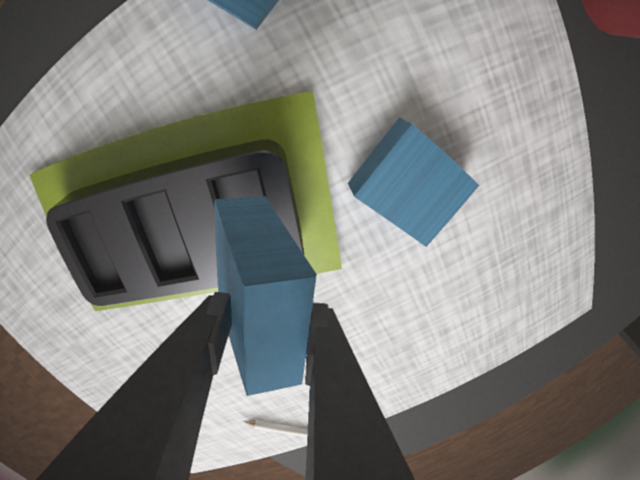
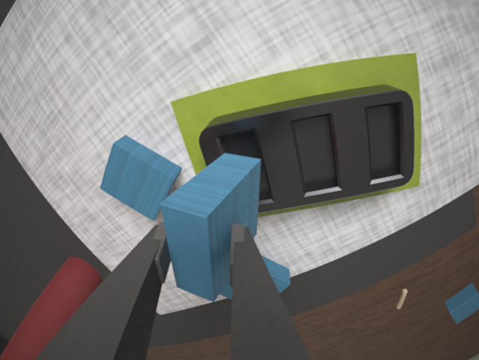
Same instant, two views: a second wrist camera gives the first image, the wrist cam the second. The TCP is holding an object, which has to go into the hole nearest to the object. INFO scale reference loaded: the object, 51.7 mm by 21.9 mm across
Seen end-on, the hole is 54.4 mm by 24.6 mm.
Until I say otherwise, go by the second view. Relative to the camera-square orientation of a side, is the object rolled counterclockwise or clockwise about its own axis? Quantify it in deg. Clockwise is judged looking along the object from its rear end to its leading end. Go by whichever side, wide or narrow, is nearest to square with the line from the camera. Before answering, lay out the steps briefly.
Across its leading end, its midline runs from (226, 191) to (258, 199)
Square to the camera, that would run from (228, 184) to (255, 206)
So it's rolled about 33° counterclockwise
So: 33 deg counterclockwise
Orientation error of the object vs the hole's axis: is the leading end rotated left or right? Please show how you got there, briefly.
Leading end at (242, 195)
50 mm back along its center line: (200, 244)
If it were straight, that would be at (230, 251)
The difference has a component of 31.2 px left
At about 2.18 px/mm, that's 31.2 / 2.18 = 14.3 mm
Its rear end leans asin(14.3 / 50) = 17° that way, so its leading end points right
So: right
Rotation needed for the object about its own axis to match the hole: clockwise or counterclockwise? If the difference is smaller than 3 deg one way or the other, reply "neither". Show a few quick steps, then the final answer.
Across its leading end, its midline runs from (226, 191) to (258, 199)
Matched to the hole, that would run from (227, 195) to (257, 194)
So it's rolled about 16° clockwise
So: counterclockwise
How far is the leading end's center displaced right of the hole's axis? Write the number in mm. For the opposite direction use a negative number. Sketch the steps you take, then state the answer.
Leading end at (242, 195), hole at (245, 171)
Gap along the axis ≈ 30.5 mm
Pushed straight in, it lands at (246, 173)
Its miss has a component of 1.1 px right
Scale that way ≈ 1.42 px/mm
Offset = 1.1 / 1.42 = 0.8 mm
So: 0.8
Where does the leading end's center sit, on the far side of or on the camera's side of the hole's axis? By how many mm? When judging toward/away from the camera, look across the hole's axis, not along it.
1.7 mm to the far side
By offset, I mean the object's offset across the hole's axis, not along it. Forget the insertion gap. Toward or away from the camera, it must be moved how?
Toward the camera
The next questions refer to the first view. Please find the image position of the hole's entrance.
(246, 223)
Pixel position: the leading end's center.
(239, 249)
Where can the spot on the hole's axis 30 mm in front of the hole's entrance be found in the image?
(240, 252)
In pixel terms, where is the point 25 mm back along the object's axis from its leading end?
(251, 281)
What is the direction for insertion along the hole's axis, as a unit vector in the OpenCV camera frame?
[-0.10, -0.48, 0.87]
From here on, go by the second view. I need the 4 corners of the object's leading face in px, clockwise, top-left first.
(226, 153), (260, 159), (256, 232), (227, 224)
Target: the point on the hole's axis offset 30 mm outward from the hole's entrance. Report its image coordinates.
(241, 192)
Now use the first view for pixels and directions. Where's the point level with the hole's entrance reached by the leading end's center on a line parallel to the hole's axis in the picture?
(245, 220)
